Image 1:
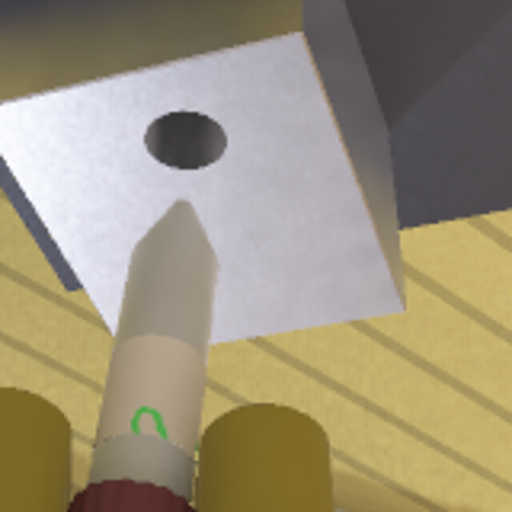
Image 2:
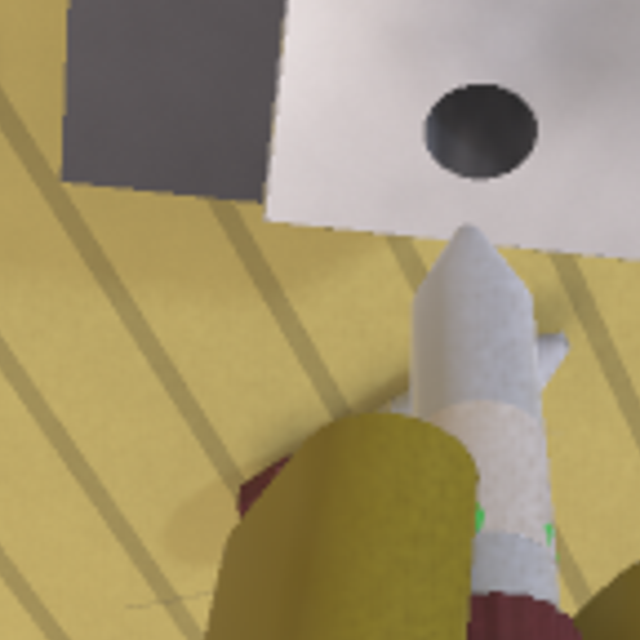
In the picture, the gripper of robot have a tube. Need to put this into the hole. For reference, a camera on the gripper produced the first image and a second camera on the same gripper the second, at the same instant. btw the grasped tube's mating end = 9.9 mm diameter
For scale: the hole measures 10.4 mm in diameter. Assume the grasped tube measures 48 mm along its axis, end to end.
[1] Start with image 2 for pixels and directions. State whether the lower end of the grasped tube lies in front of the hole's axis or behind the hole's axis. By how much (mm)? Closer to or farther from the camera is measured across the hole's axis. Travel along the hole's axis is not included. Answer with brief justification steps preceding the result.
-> Image 2: tip at (468, 235), hole at (480, 132)
Image 1: tip at (183, 207), hole at (185, 141)
Let g be the gap along the axis, d the offset away from image 2's camera, and s the offset to the right in image 2
s ≈ -1.3 mm
In image 2 it looks 8.7 mm out along the axis: 0.55 g + 0.84 d + 0.01 s = 8.7
In image 1 it looks 7.7 mm out along the axis: 0.71 g - 0.6 d + 0.37 s = 7.7
Solving: g = 13.1 mm, d = 1.8 mm
Final answer: 1.8 mm behind

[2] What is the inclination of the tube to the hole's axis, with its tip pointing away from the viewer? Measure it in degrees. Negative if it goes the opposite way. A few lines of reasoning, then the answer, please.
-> Tip at (468, 235)
30 mm back along its center line: (482, 517)
If it were straight, that would be at (472, 492)
The difference has a component of 27.5 px away from the viewer
At about 10.38 px/mm, that's 27.5 / 10.38 = 2.6 mm
Its rear end leans asin(2.6 / 30) = 5° that way, so its tip points toward the viewer
Final answer: -5

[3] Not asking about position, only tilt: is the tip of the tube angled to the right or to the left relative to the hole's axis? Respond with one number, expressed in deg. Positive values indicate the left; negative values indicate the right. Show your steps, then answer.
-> Tip at (468, 235)
30 mm back along its center line: (482, 517)
If it were straight, that would be at (472, 492)
The difference has a component of 10.0 px to the right
At about 14.15 px/mm, that's 10.0 / 14.15 = 0.7 mm
Its rear end leans asin(0.7 / 30) = 1° that way, so its tip points to the left
Final answer: 1
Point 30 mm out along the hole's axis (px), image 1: (173, 337)
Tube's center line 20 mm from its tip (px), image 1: (162, 340)
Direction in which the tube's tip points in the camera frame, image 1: [0.12, -0.61, 0.78]
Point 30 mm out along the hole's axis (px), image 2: (487, 348)
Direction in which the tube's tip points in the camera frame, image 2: [-0.07, -0.57, 0.82]
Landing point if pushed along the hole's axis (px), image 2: (466, 149)
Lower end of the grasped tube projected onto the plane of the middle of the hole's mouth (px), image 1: (187, 128)
